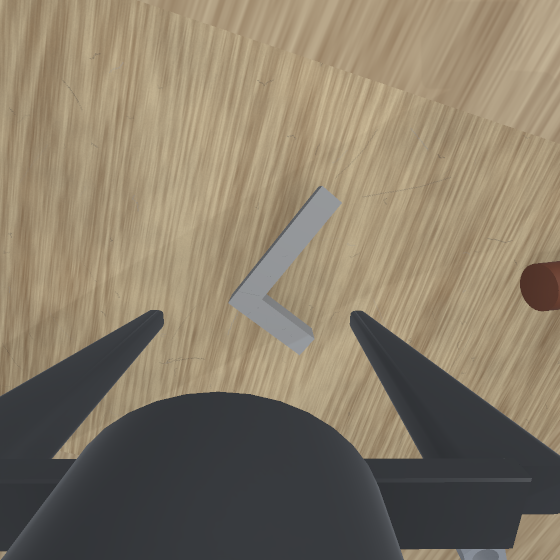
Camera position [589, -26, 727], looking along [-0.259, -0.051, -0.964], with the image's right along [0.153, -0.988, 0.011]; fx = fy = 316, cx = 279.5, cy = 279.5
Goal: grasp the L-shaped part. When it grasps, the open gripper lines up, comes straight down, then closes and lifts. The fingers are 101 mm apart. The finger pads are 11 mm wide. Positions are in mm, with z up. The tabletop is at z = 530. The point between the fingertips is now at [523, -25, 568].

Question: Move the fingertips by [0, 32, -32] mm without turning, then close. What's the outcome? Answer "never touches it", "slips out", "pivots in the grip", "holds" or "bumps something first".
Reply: holds

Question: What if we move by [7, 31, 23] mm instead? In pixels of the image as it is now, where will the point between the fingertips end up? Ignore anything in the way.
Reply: [188, 313]

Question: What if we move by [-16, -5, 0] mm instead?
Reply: [261, 346]

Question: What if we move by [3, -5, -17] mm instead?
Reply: [267, 303]

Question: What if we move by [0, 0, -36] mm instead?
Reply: [260, 297]
